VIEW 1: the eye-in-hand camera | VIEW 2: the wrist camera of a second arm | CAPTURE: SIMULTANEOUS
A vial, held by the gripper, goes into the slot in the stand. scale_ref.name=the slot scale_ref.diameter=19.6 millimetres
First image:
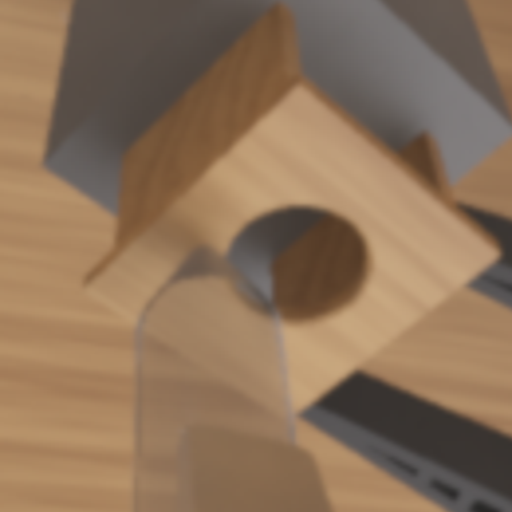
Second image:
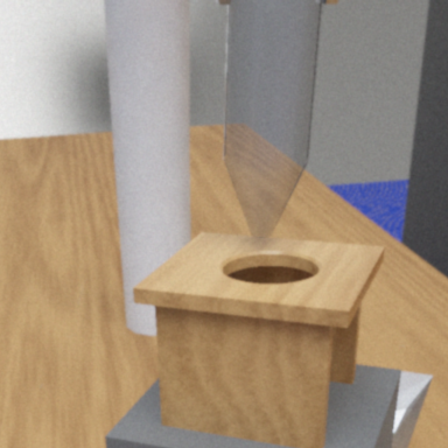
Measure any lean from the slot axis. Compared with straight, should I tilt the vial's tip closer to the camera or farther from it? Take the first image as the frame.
Closer to the camera.

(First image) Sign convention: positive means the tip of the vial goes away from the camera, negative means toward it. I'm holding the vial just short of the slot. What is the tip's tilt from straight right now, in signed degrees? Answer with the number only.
2

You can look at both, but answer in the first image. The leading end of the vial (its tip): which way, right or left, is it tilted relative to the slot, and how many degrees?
Left, 2°

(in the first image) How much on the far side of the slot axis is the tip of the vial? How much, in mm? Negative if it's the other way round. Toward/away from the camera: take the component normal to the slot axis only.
-4.4

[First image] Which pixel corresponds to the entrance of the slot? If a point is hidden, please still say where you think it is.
x=297, y=267

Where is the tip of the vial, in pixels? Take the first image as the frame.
x=205, y=258

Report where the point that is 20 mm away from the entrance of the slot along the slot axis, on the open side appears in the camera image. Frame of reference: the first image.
x=307, y=368

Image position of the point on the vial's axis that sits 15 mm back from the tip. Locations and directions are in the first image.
x=209, y=331

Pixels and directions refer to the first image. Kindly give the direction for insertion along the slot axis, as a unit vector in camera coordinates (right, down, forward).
[-0.07, -0.67, 0.74]

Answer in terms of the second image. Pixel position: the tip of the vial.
x=261, y=234

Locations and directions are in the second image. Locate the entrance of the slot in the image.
x=270, y=266

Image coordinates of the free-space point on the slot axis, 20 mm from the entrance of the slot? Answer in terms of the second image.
x=272, y=163

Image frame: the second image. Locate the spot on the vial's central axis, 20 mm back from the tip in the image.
x=267, y=136

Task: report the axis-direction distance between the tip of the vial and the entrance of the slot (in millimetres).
2.8 mm

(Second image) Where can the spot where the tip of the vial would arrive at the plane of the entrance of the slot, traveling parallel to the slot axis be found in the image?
x=261, y=247

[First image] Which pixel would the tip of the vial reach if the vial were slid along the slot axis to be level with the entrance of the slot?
x=204, y=246
